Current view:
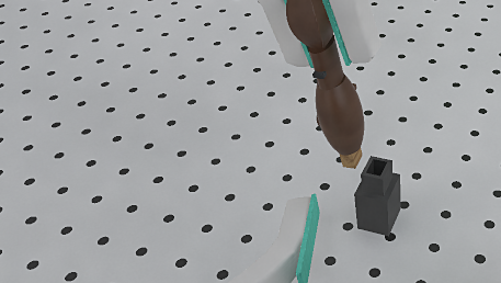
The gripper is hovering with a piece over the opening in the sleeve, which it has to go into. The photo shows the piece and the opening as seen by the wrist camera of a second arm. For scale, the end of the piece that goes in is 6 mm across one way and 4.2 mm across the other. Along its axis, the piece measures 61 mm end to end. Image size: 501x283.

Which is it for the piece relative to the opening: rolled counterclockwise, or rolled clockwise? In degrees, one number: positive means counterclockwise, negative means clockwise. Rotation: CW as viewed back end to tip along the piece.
0
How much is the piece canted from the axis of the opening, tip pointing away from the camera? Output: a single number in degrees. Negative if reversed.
1
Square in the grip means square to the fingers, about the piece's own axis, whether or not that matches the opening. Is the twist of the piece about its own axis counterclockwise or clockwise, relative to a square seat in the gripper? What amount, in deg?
clockwise, 1°
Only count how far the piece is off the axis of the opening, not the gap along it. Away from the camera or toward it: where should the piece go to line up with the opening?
Away from it
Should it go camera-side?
No.
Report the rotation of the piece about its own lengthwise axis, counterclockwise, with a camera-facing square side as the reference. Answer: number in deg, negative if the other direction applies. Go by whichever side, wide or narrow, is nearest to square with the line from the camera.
-31
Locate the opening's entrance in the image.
(376, 167)
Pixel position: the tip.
(353, 161)
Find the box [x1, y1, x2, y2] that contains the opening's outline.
[365, 159, 387, 176]
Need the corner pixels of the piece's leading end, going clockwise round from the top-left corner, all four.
(350, 153), (362, 155), (355, 169), (343, 167)
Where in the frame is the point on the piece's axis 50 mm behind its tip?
(314, 15)
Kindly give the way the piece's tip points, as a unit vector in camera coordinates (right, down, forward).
[0.13, 0.71, 0.69]
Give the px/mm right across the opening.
3.1
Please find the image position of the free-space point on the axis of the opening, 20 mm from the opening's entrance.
(373, 119)
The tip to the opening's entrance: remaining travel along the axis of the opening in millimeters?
9.4 mm
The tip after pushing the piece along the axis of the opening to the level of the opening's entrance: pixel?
(355, 183)
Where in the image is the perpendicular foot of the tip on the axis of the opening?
(375, 145)
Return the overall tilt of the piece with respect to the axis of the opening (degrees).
7°
